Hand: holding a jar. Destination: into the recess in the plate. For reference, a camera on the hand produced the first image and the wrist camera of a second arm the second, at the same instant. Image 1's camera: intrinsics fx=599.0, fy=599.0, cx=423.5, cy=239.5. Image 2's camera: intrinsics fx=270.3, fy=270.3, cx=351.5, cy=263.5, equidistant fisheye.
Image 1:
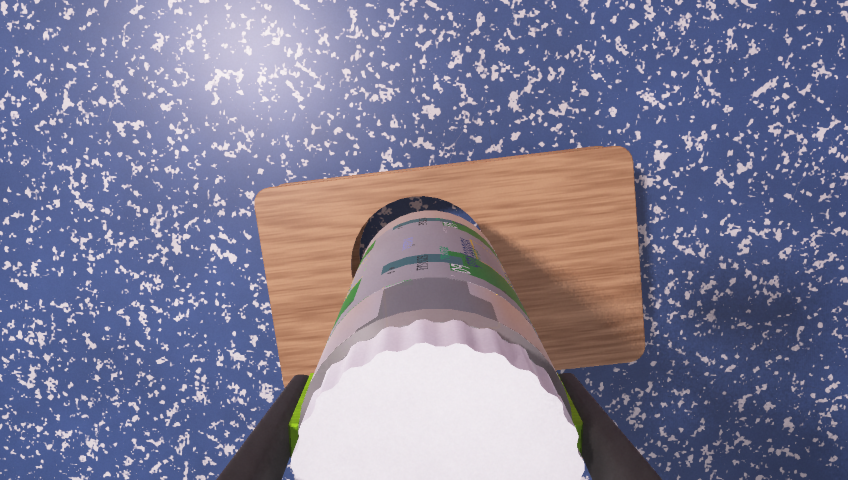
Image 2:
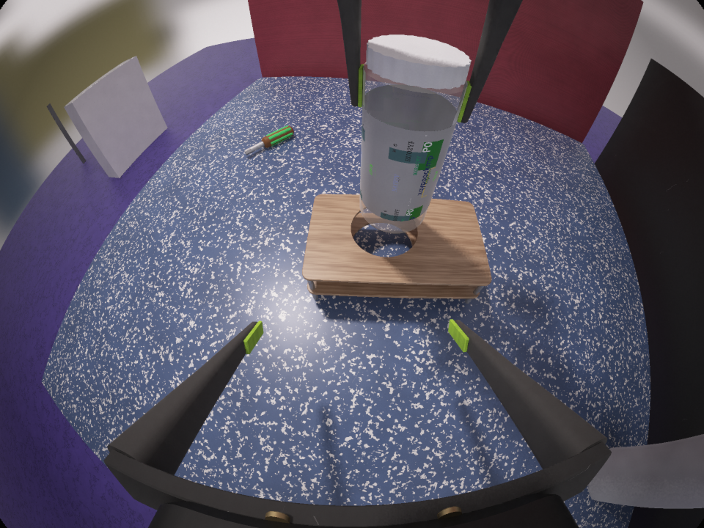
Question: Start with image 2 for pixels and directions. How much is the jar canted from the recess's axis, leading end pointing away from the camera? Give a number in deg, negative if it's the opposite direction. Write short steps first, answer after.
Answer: If it were straight, the jar would be seen about 43° from end-on
It's seen about 40° from end-on
Its back end leans 43 - 40 = 3° nearer to the camera, so its leading end points further from the camera
Answer: 3

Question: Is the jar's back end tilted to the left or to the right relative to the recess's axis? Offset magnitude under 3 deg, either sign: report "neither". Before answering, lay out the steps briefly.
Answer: Leading end at (392, 207)
50 mm back along its center line: (400, 163)
If it were straight, that would be at (399, 160)
The difference has a component of 1.4 px to the right
At about 1.42 px/mm, that's 1.4 / 1.42 = 1.0 mm
Its back end leans asin(1.0 / 50) = 1° that way, so its leading end points to the left
Answer: neither

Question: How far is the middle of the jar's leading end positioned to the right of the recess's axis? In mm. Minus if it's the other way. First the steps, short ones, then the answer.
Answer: Leading end at (392, 207), recess at (384, 228)
Gap along the axis ≈ 29.3 mm
Pushed straight in, it lands at (389, 228)
Its miss has a component of 4.7 px to the right
Scale that way ≈ 1.08 px/mm
Offset = 4.7 / 1.08 = 4.4 mm
Answer: 4.4
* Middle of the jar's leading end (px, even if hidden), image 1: (429, 278)
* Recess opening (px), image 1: (420, 266)
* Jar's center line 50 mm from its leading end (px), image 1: (431, 321)
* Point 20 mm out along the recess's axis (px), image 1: (419, 275)
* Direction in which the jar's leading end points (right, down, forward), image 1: [0.00, -0.21, 0.98]
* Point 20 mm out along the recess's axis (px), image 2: (386, 214)
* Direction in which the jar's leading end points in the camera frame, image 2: [0.00, 0.45, 0.89]
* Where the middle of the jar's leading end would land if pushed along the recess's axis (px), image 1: (430, 264)
